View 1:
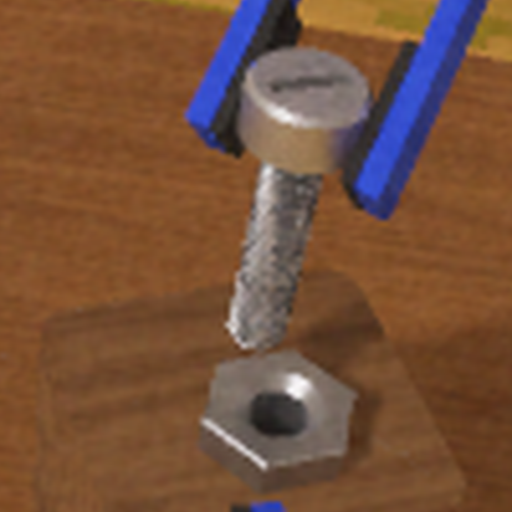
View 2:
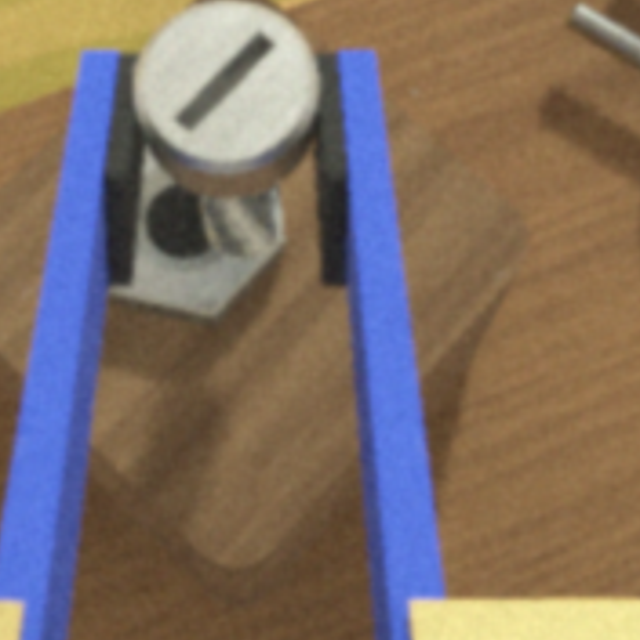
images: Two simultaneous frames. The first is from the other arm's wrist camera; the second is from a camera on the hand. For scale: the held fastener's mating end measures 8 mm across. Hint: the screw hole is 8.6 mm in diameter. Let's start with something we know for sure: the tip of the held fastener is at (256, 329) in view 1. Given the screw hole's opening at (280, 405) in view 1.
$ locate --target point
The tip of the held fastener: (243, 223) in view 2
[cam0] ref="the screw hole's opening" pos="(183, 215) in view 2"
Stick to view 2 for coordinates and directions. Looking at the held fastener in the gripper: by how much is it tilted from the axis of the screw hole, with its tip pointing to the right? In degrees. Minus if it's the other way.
2

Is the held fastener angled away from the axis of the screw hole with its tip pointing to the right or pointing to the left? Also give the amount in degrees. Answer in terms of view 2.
right, 2°

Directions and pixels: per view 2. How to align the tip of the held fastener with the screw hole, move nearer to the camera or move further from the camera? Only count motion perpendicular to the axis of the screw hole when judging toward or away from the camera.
further

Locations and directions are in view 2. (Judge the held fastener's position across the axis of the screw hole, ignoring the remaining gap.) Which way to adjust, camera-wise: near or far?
Far.

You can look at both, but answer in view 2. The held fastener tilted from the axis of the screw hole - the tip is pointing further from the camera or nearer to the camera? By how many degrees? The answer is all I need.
0°

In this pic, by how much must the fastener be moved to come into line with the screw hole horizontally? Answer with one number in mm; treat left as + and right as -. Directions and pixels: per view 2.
+6.2 mm

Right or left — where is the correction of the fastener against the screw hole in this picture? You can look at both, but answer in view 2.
Left

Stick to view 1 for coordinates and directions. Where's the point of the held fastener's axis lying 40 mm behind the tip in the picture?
(308, 94)

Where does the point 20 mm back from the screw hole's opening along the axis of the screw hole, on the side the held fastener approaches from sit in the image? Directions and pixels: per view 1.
(302, 299)

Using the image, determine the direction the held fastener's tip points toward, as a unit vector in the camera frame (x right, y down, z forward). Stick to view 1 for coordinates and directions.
[-0.06, 0.67, 0.74]

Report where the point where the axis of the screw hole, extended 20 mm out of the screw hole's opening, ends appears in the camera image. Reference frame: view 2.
(176, 158)

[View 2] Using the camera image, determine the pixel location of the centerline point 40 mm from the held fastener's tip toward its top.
(226, 89)

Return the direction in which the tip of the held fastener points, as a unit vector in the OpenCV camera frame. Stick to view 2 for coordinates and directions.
[0.03, 0.45, 0.89]

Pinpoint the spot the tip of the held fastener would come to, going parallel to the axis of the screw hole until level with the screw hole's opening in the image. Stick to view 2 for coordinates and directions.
(243, 244)

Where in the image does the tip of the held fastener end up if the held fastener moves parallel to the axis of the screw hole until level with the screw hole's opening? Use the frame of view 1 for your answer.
(248, 371)
